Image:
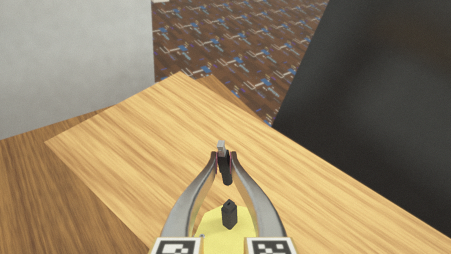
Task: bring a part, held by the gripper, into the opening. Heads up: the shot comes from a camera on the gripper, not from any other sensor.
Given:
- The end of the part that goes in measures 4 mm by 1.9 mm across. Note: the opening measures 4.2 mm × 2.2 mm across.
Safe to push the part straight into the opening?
Not yet. Tilt the part's tail end 4° right and 4° away from the camera, pivoting on its tip. Turn it 29° clockwise, as seen from its tail end. Move the part 1 mm left and 3 mm toward the camera. Then push it straight in.
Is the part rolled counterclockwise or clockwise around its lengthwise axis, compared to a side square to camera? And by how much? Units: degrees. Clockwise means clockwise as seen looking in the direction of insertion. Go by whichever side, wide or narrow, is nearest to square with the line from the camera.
Can't tell exactly from this view: probably between 46° clockwise and 17° counterclockwise. A closer look or another angle would help.
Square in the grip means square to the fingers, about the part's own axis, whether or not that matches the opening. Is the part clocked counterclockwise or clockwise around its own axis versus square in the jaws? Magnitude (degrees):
Can't tell exactly from this view: probably between 32° clockwise and 31° counterclockwise. A closer look or another angle would help.
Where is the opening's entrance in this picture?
[228, 203]
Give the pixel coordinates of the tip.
[228, 184]
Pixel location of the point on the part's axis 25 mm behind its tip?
[224, 165]
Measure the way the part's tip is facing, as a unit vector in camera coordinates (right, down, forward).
[0.13, 0.77, 0.62]
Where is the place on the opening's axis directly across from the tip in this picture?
[227, 187]
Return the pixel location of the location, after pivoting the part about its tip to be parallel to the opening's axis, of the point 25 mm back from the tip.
[227, 164]
